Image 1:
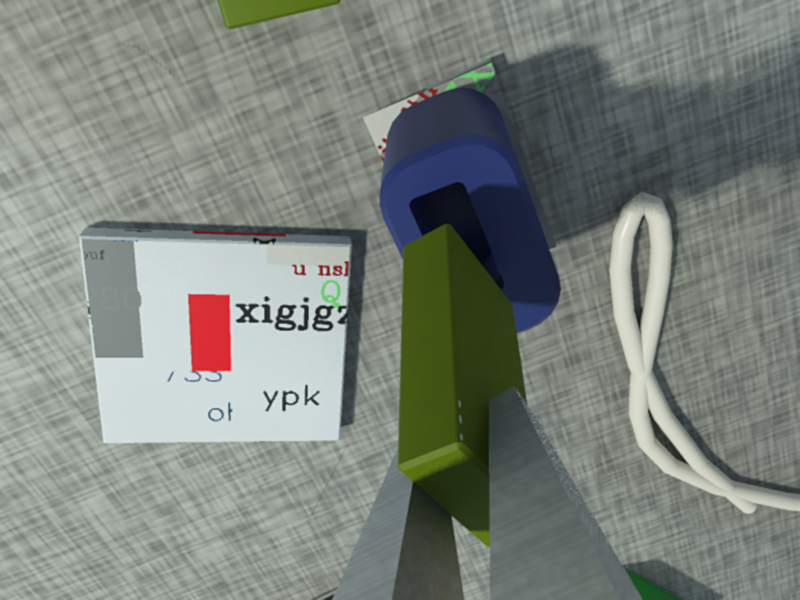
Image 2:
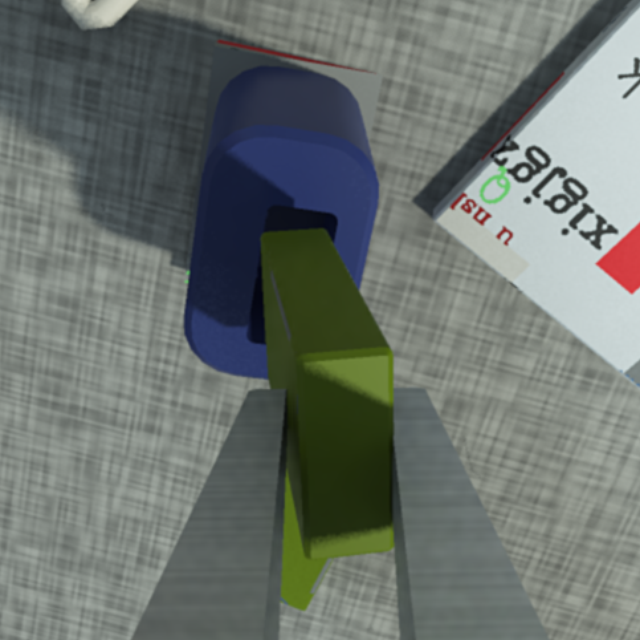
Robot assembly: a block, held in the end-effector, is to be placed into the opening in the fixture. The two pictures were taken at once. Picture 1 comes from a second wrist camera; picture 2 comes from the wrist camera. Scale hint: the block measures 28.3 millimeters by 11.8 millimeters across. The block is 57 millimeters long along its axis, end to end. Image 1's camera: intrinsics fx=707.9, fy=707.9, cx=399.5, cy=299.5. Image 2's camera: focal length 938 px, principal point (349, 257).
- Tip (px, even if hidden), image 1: (459, 276)
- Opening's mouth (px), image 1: (458, 246)
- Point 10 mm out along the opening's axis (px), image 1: (460, 266)
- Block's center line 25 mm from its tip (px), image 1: (465, 358)
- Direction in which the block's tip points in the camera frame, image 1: [0.02, -0.66, 0.75]
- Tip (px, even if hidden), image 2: (296, 305)
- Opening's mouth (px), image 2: (291, 280)
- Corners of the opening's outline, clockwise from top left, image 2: (267, 203), (339, 214), (312, 350), (245, 342)
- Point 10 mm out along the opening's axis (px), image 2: (291, 305)
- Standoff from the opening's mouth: 12.0 mm
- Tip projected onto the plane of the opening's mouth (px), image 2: (295, 274)
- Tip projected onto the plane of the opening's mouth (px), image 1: (457, 251)
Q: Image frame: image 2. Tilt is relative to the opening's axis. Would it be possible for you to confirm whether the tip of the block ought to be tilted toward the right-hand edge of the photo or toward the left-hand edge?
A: It ought to be tilted toward the right-hand edge.
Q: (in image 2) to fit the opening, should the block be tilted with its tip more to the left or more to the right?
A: right
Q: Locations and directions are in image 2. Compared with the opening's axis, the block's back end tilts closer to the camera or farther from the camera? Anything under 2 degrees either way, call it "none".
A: Closer
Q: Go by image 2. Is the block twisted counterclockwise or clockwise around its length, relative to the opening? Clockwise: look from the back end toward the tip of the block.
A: Counterclockwise
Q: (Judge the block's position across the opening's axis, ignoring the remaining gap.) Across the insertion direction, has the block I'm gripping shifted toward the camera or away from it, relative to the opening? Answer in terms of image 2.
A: It has shifted toward the camera.
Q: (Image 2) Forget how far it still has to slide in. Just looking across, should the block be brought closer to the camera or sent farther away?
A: farther away
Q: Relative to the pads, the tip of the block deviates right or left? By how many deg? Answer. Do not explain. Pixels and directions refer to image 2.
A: 9 degrees left
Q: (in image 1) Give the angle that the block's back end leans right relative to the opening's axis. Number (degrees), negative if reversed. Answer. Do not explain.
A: -1
